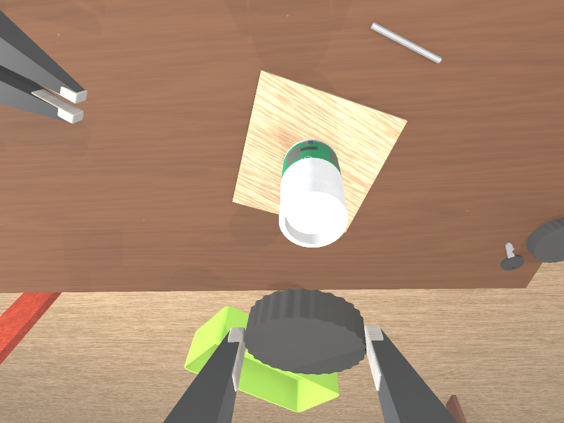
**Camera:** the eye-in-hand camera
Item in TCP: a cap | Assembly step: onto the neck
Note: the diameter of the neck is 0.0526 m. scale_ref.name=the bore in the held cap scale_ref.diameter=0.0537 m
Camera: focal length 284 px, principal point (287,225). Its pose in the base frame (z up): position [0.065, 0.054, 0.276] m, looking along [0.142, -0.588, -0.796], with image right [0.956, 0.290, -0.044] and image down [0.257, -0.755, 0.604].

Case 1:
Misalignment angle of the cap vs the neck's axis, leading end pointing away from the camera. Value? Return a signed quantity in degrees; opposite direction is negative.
-4.3
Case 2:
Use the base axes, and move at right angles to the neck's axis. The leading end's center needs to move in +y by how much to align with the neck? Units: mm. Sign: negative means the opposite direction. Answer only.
2.8
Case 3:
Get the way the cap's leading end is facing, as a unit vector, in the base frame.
[0.03, 0.09, -1.00]
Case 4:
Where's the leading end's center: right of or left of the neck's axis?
left
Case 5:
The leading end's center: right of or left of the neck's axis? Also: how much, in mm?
left, 6.4 mm
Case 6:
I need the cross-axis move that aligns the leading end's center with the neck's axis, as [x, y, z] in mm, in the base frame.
[5.8, 2.8, 0.0]
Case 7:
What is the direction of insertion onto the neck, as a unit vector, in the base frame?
[0.00, 0.00, -1.00]
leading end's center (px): (305,322)
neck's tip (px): (313,222)
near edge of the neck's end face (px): (312,193)
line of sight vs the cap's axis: 60.5 deg
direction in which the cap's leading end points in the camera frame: [0.09, -0.66, 0.74]
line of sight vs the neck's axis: 36.6 deg
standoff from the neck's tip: 86.0 mm
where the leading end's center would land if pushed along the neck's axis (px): (304,223)
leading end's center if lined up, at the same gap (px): (317,321)
